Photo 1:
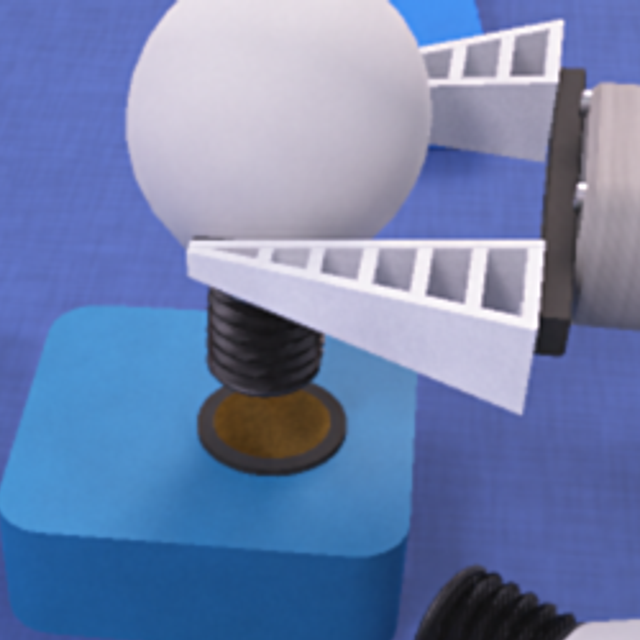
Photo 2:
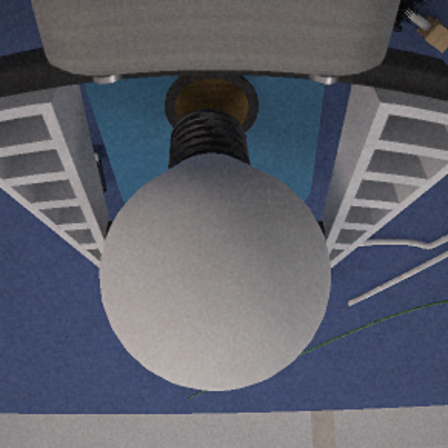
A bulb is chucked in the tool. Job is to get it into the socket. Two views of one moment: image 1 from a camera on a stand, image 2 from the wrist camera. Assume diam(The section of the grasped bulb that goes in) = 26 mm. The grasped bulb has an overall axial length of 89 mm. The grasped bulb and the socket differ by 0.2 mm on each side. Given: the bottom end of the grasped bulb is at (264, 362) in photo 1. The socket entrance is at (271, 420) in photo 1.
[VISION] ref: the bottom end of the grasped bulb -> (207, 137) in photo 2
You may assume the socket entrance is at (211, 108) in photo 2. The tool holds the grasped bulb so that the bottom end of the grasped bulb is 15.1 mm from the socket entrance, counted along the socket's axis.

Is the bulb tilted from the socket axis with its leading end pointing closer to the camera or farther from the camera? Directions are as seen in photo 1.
farther

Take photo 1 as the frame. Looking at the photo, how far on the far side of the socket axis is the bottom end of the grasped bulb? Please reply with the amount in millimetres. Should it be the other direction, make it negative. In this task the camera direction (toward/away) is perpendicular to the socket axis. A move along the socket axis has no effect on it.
1.5

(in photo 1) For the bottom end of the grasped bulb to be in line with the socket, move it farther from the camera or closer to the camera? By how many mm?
closer, 1.5 mm
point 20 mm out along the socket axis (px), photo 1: (274, 348)
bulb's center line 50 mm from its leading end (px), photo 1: (274, 165)
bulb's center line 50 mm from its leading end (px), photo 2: (213, 246)
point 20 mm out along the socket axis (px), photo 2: (211, 140)
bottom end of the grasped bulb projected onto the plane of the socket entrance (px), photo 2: (208, 113)
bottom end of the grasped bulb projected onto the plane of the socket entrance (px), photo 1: (262, 416)
